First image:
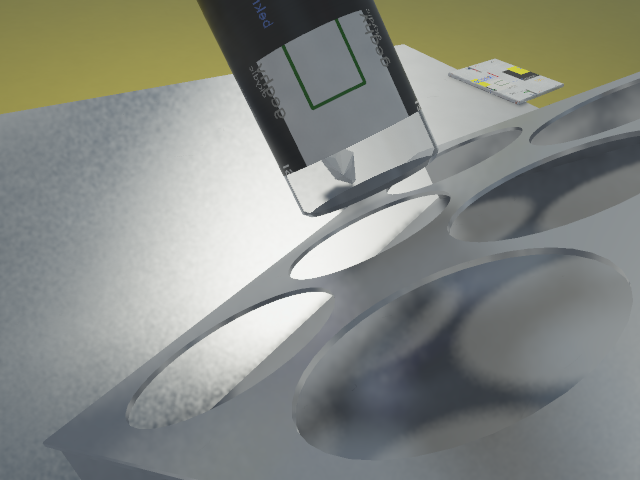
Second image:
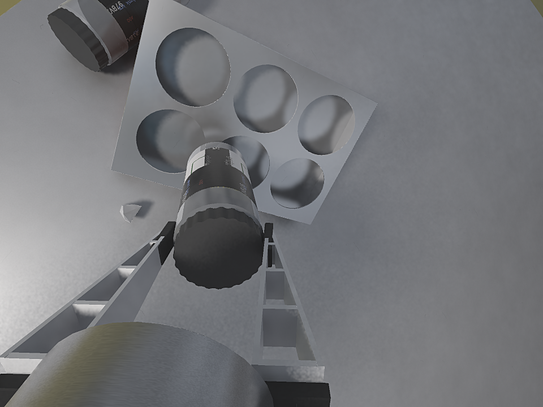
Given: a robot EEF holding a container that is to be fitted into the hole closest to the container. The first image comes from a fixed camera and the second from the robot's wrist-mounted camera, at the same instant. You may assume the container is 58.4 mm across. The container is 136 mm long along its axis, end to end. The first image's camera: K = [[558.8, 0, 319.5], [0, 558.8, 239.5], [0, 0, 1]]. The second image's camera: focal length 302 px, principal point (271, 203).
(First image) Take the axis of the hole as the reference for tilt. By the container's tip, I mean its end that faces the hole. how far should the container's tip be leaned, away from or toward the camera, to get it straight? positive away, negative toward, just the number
+3°

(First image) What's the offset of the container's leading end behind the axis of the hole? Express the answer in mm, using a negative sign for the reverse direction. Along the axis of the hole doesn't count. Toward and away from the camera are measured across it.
22.5

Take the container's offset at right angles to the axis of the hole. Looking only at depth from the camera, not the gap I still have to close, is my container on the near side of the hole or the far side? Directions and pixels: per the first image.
It's on the far side.

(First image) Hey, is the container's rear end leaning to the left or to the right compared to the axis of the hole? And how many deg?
1° right

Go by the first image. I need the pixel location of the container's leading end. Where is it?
(371, 185)

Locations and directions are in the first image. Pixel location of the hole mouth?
(366, 232)

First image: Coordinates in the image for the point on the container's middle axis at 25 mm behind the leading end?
(343, 127)

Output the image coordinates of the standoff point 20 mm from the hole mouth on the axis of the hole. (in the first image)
(342, 183)

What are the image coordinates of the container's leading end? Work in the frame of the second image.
(217, 169)

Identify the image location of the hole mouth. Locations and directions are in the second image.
(240, 165)

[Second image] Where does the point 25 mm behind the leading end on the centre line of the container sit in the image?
(217, 180)

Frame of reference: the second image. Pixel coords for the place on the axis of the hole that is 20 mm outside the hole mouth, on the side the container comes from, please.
(242, 173)

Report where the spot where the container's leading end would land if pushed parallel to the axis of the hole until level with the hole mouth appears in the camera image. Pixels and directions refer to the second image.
(216, 165)

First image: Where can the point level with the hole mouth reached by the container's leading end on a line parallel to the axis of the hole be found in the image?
(383, 209)
